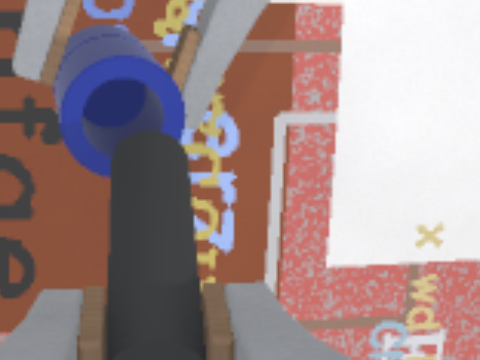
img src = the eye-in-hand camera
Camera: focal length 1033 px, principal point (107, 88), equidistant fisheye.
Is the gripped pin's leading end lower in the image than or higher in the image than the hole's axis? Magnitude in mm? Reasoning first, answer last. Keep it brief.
Tip at (149, 164), hole at (123, 118)
Gap along the axis ≈ 7.4 mm
Pushed straight in, it lands at (143, 150)
Its miss has a component of 32.3 px down in the image
Scale that way ≈ 7.27 px/mm
Offset = 32.3 / 7.27 = 4.4 mm
Final answer: 4.4 mm lower

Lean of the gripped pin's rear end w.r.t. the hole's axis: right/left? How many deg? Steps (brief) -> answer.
Tip at (149, 164)
30 mm back along its center line: (154, 315)
If it were straight, that would be at (186, 237)
The difference has a component of 28.3 px left
At about 9.74 px/mm, that's 28.3 / 9.74 = 2.9 mm
Its rear end leans asin(2.9 / 30) = 6° that way, so its tip points right
Final answer: 6° left

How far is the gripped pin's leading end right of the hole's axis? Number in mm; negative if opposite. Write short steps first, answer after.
Tip at (149, 164), hole at (123, 118)
Gap along the axis ≈ 7.4 mm
Pushed straight in, it lands at (143, 150)
Its miss has a component of 20.0 px right
Scale that way ≈ 7.41 px/mm
Offset = 20.0 / 7.41 = 2.7 mm
Final answer: 2.7

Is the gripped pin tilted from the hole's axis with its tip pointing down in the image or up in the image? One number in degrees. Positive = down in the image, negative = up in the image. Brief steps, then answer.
Tip at (149, 164)
30 mm back along its center line: (154, 315)
If it were straight, that would be at (186, 237)
The difference has a component of 81.9 px down in the image
At about 9.16 px/mm, that's 81.9 / 9.16 = 8.9 mm
Its rear end leans asin(8.9 / 30) = 17° that way, so its tip points up in the image
Final answer: -17
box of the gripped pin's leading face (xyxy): [111, 130, 188, 196]
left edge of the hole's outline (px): (82, 119)
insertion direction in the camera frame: [-0.08, -0.18, 0.98]
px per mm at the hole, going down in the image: 7.3
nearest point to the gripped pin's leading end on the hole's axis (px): (128, 130)
